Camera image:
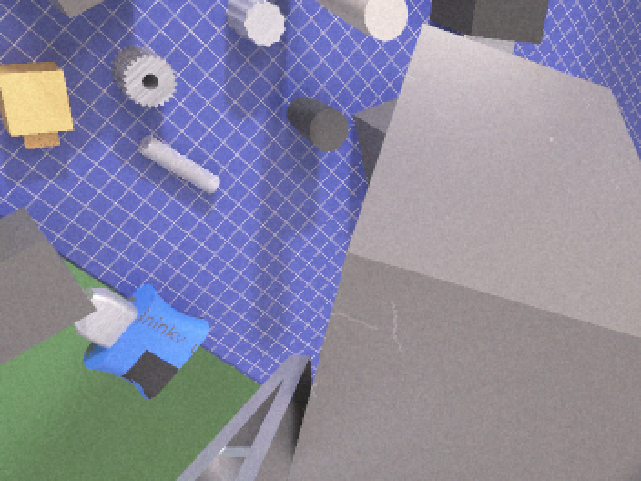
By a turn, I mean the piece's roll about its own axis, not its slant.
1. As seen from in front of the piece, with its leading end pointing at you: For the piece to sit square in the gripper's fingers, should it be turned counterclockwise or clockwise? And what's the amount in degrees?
clockwise, 17 degrees

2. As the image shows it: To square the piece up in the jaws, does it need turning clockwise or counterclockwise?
counterclockwise

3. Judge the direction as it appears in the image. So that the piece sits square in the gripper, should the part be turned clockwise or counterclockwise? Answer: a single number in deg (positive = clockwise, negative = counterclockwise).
-17
